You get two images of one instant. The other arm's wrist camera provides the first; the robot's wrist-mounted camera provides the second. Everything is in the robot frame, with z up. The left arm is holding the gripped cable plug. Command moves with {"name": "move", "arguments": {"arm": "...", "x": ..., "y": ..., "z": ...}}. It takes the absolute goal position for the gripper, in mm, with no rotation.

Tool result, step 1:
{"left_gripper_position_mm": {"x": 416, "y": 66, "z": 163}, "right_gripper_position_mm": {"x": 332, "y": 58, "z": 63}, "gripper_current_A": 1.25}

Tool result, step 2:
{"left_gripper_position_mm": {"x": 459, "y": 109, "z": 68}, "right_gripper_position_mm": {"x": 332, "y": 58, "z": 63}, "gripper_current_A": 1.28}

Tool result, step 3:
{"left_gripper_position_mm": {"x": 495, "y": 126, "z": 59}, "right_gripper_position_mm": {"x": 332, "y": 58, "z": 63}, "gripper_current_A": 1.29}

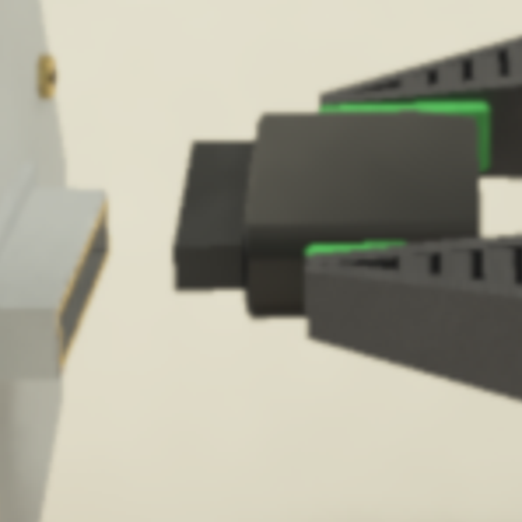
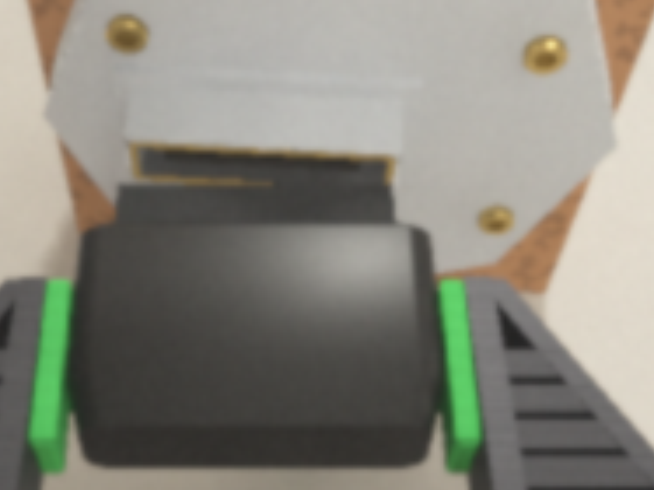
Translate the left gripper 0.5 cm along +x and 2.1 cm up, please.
{"name": "move", "arguments": {"arm": "left", "x": 500, "y": 126, "z": 80}}
